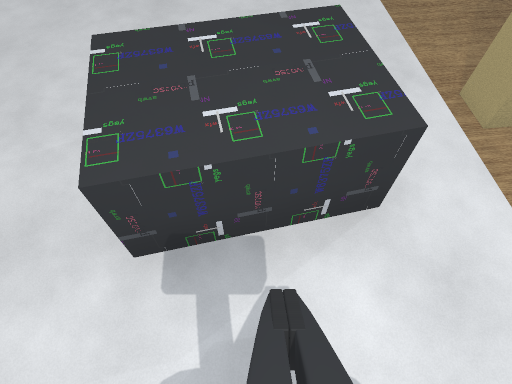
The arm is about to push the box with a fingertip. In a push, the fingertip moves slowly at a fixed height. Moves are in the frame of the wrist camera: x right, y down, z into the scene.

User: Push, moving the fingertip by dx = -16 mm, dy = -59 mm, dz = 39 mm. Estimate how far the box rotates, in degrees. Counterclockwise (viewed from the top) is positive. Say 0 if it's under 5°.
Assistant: 0
